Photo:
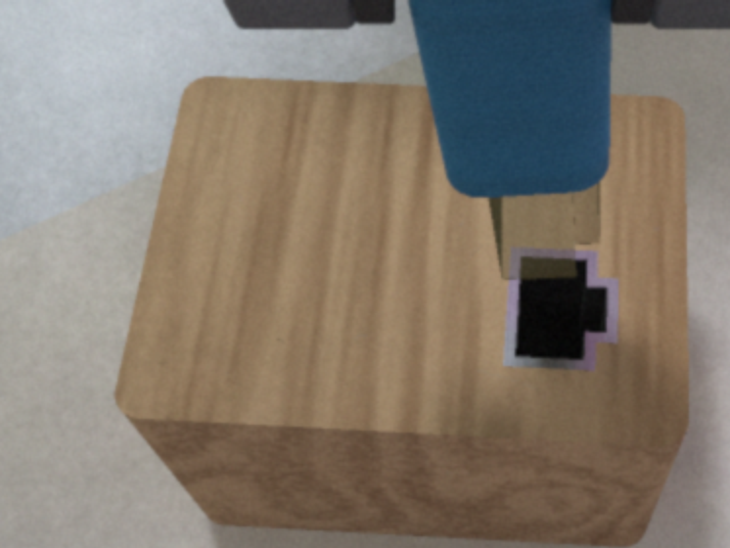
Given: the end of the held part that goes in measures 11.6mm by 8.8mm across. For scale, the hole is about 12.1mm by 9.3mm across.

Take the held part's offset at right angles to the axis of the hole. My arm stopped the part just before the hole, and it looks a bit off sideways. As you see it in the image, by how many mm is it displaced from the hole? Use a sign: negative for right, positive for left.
+2 mm
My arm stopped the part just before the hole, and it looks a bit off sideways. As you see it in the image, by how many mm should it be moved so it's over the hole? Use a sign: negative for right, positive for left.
-2 mm
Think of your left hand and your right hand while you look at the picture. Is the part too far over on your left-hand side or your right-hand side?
It's too far over on the left-hand side.
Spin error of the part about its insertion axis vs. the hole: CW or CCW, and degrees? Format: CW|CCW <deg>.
CCW 3
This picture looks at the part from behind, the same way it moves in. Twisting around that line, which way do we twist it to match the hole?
Clockwise.
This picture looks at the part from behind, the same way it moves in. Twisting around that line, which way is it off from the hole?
Counterclockwise.
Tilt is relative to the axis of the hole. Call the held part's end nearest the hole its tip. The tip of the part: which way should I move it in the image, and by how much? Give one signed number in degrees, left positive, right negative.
5°
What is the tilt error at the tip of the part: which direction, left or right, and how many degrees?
Right, 5°
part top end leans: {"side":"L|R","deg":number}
{"side":"L","deg":5}
